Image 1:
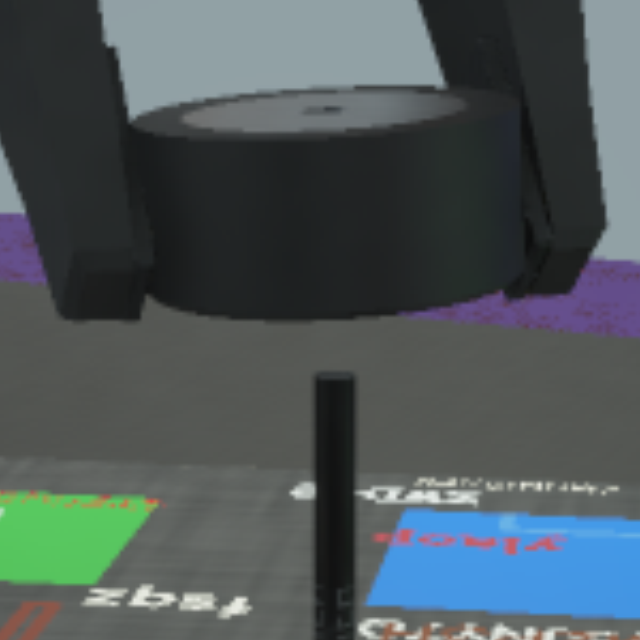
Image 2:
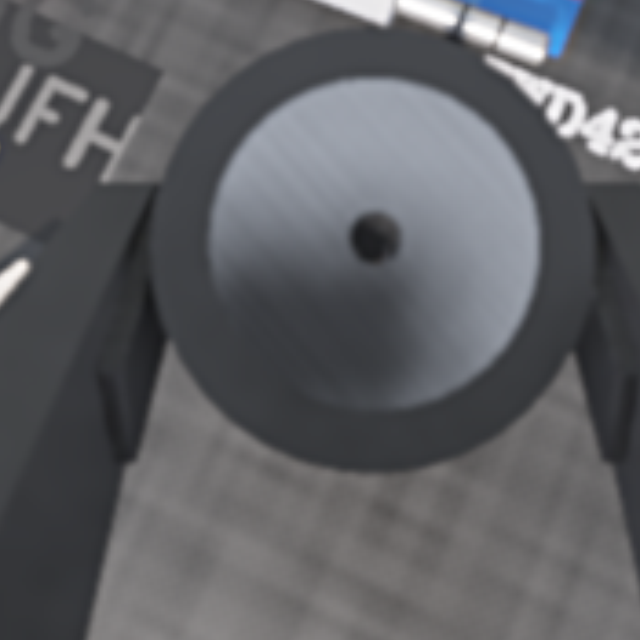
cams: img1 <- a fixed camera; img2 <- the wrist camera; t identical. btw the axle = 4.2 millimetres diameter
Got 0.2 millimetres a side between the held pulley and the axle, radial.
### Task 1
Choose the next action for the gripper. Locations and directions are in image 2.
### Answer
Swing the held pulley's rear end 3° left, pivoting on its lower end. Move the held pulley 1 mm toward the top of the picture. Then slide it straight on.
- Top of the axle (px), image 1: x=335, y=375
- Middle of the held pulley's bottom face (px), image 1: x=333, y=281
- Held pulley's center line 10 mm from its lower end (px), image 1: x=328, y=178
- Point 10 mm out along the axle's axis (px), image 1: x=335, y=273
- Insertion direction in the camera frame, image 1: [0.00, 0.98, 0.21]
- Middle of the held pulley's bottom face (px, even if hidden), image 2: x=365, y=251
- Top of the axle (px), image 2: x=367, y=244
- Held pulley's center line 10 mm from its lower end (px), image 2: x=371, y=243
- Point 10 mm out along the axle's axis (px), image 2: x=367, y=236
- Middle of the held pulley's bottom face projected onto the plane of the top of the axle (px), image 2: x=365, y=256
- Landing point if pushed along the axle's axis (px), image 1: x=332, y=372
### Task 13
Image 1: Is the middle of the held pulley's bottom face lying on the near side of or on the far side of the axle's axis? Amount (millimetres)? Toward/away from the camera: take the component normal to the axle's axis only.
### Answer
1 mm to the far side
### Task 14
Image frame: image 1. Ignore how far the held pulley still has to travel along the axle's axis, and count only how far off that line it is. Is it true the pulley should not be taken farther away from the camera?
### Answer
Yes
